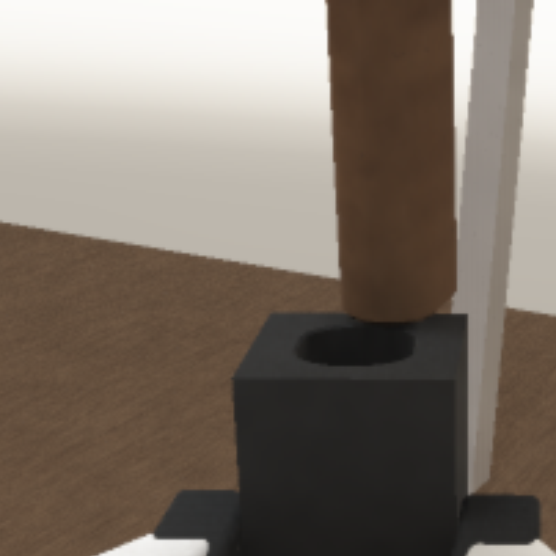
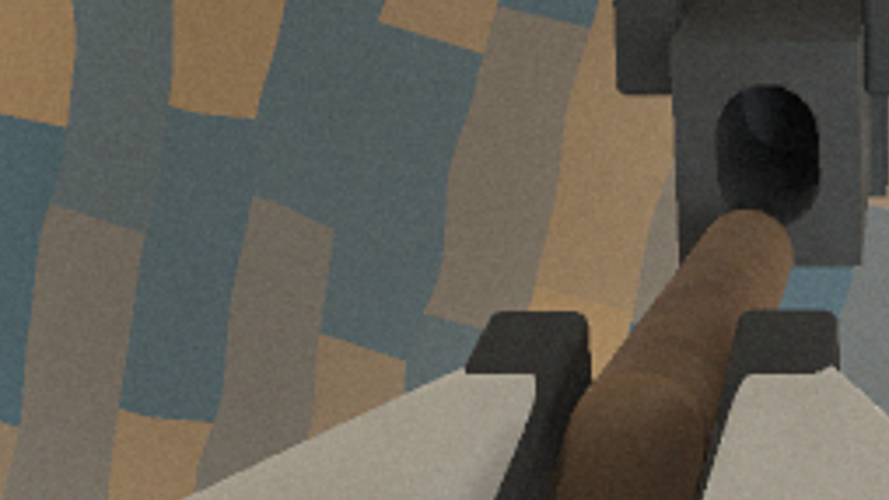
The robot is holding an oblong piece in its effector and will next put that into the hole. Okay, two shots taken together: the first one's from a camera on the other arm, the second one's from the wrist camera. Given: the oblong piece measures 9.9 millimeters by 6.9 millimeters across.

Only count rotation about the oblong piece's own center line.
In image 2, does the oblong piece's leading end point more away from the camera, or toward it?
away
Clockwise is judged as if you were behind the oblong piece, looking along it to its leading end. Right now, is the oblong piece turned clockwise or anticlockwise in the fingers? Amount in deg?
clockwise, 18°
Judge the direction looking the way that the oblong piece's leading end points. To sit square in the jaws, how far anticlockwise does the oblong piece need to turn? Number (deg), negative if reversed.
18
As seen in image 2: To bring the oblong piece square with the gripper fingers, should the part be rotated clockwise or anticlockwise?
anticlockwise
